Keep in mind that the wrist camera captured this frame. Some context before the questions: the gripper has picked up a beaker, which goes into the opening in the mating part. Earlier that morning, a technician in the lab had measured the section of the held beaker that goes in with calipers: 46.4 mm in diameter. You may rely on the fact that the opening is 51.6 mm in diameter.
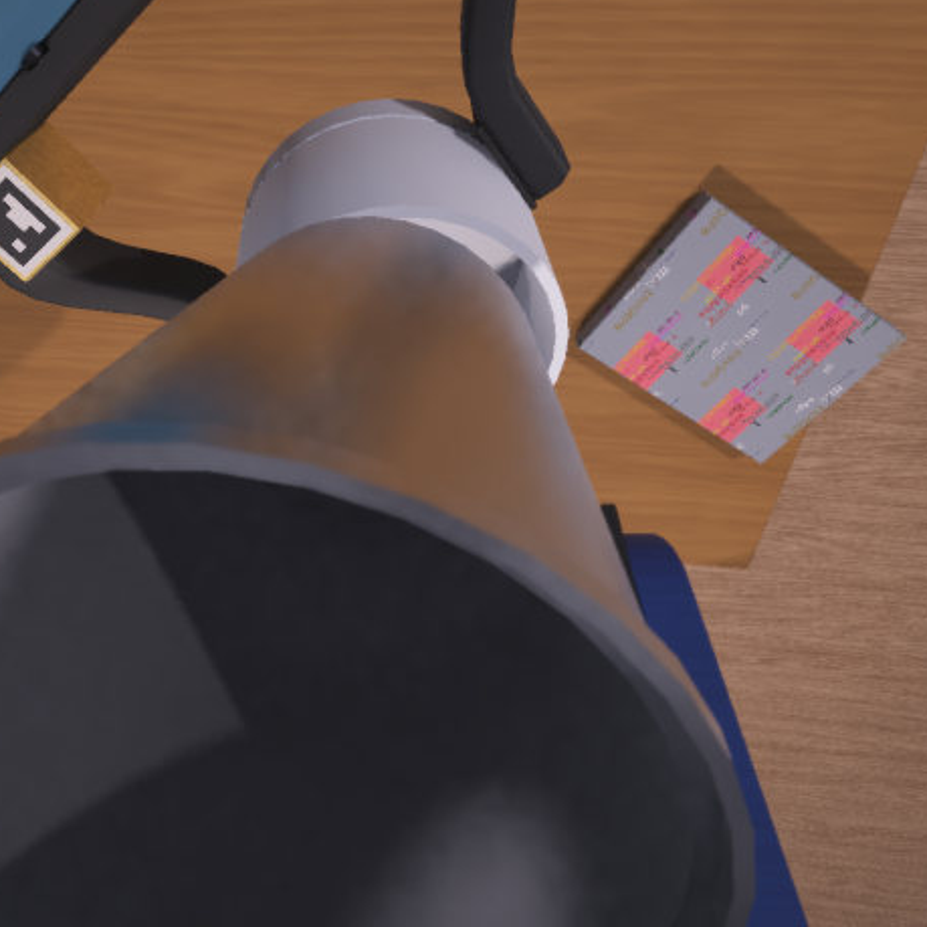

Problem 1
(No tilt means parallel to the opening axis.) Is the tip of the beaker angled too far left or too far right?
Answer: Too far right
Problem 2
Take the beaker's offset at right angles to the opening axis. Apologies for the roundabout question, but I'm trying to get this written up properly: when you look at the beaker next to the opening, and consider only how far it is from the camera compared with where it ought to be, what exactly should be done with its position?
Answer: Move it farther from the camera
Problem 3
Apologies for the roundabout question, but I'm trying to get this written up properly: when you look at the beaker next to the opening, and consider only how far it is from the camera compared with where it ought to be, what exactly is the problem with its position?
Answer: It's too close to the camera
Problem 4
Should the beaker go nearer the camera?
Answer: No
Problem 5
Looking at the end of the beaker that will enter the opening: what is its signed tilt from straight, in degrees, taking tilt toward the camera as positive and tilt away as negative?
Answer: -18°
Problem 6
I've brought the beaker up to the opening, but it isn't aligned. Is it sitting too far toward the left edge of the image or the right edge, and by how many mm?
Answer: The left edge, 4.6 mm
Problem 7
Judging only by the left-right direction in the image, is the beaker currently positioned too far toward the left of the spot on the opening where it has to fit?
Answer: Yes
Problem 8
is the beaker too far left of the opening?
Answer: yes
